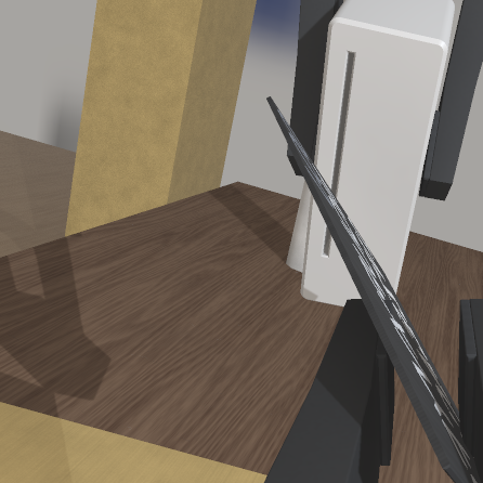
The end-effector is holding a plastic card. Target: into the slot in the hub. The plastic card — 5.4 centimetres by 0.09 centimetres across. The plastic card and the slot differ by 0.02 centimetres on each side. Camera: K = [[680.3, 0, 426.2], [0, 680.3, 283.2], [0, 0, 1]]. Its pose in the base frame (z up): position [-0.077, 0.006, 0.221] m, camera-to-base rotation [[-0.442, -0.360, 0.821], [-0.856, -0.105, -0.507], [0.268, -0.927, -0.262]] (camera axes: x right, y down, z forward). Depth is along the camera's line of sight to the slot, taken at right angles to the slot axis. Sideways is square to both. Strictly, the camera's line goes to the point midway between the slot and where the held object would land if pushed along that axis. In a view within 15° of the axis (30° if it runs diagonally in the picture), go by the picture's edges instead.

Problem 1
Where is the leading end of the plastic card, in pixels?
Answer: [332, 196]
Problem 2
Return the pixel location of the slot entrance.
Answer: [336, 164]
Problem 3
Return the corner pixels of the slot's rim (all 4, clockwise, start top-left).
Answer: [347, 57], [353, 58], [327, 253], [322, 252]
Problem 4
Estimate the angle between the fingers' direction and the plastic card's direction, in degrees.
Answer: 27.1 degrees
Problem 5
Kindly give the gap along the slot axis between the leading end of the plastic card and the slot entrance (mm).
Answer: 19.4 mm
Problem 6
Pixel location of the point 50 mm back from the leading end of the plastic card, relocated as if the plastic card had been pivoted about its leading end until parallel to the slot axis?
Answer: [272, 351]
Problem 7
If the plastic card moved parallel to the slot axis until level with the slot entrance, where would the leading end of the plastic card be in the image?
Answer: [348, 157]
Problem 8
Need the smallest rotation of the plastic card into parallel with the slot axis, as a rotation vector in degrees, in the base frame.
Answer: [8, -6, -25]
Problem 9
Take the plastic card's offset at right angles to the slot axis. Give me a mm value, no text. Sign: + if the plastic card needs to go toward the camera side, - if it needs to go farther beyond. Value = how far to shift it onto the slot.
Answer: -3.1
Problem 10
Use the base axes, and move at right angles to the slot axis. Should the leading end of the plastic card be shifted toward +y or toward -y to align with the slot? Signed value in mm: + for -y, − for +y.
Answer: -1.6
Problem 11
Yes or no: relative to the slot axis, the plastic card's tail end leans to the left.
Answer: No
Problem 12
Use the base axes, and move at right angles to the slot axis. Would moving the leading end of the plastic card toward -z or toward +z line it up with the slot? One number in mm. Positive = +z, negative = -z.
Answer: -2.6
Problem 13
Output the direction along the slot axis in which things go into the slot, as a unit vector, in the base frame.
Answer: [0.84, -0.41, 0.36]
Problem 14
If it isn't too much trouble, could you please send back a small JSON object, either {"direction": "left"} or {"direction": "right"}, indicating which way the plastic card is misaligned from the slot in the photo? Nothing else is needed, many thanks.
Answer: {"direction": "right"}
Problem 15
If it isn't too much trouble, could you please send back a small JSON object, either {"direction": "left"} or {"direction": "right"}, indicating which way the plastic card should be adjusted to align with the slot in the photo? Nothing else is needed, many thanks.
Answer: {"direction": "left"}
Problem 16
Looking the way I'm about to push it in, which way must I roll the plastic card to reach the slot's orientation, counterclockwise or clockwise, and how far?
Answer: Clockwise, 34.1°.
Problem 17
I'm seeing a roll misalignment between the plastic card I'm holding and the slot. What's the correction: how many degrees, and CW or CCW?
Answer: 34.1° CW
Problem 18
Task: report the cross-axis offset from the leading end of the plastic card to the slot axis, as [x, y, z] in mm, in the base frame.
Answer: [1.9, 1.6, -2.6]
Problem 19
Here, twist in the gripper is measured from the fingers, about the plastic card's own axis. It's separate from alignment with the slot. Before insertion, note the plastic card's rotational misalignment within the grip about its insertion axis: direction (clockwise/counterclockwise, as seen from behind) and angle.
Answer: Counterclockwise, 22.0°
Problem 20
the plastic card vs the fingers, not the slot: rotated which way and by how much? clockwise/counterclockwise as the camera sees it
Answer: counterclockwise, 22.0°
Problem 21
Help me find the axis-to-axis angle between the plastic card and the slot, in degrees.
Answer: 26.6 degrees
